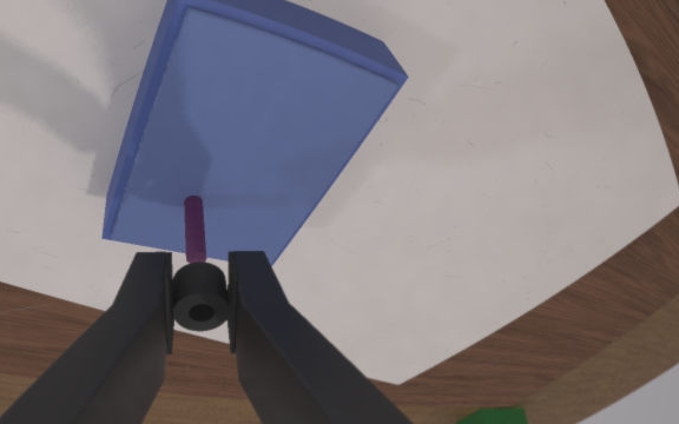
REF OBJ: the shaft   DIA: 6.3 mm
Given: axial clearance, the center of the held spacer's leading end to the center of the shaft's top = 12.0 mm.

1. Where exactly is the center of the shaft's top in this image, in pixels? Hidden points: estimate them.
(196, 258)
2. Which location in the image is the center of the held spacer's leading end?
(199, 281)
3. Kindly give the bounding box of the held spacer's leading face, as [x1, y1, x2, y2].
[172, 261, 225, 299]
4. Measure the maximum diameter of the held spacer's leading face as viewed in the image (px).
53
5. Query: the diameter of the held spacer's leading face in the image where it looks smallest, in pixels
38
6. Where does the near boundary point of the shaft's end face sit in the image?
(196, 252)
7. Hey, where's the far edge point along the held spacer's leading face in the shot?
(200, 299)
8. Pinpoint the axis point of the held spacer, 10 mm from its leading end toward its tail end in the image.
(201, 306)
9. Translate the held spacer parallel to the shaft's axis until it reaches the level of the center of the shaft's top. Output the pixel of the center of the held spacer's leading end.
(197, 248)
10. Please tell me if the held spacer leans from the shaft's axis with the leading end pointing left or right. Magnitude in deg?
1° left
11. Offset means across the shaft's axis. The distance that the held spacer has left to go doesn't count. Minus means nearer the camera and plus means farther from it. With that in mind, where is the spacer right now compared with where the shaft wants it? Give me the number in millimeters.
-5 mm
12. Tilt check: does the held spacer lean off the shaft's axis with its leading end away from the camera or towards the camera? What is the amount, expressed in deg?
11° away
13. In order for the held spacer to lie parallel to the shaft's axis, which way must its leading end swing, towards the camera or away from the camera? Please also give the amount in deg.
11° towards
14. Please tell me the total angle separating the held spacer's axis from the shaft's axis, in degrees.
11
